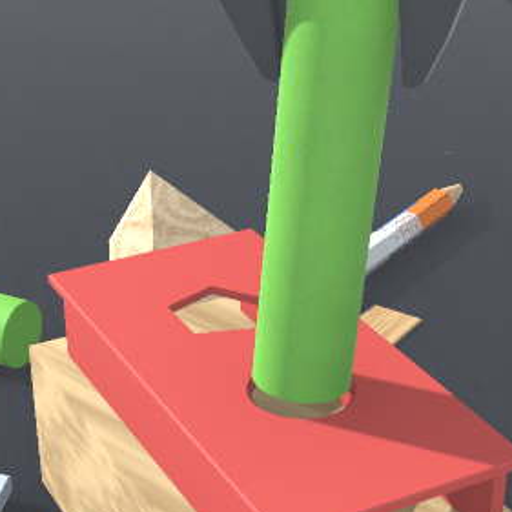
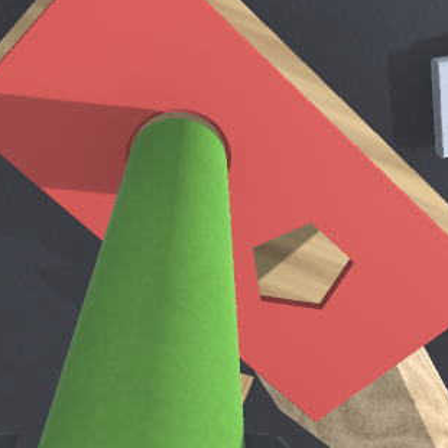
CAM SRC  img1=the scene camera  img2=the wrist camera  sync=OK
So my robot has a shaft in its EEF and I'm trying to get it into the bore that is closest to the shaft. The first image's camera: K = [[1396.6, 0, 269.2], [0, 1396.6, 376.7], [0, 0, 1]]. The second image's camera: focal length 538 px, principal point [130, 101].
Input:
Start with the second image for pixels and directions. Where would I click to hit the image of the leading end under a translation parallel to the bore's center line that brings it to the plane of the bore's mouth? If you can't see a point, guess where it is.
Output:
[177, 158]
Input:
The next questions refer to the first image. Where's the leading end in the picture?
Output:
[301, 378]
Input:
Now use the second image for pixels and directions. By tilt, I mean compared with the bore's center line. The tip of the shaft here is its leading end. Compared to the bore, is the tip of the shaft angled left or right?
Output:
Right.
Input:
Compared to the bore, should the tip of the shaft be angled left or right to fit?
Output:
Left.
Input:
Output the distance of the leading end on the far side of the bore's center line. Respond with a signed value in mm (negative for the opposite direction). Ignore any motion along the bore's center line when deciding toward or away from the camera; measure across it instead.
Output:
0
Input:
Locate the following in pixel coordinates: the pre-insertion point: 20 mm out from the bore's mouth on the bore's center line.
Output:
[178, 202]
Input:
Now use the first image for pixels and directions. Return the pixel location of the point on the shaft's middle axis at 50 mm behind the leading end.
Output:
[328, 140]
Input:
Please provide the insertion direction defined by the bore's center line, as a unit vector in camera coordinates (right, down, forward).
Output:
[0.00, 0.85, 0.52]
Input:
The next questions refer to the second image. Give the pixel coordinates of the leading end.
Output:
[177, 162]
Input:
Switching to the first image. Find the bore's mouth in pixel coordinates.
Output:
[301, 388]
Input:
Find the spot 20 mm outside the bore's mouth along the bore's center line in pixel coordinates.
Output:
[303, 301]
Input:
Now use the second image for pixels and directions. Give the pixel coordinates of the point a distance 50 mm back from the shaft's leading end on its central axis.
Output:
[154, 354]
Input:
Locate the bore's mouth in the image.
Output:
[177, 159]
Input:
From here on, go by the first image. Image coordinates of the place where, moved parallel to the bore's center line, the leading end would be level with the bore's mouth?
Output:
[301, 388]
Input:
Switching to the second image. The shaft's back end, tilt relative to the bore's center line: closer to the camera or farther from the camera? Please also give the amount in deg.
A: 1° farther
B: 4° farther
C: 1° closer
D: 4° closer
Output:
B
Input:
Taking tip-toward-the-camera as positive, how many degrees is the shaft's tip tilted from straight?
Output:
4 degrees
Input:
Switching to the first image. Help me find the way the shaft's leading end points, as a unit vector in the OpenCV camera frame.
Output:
[-0.09, 0.87, 0.48]
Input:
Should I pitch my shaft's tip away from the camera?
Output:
Yes.
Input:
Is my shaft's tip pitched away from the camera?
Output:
No.
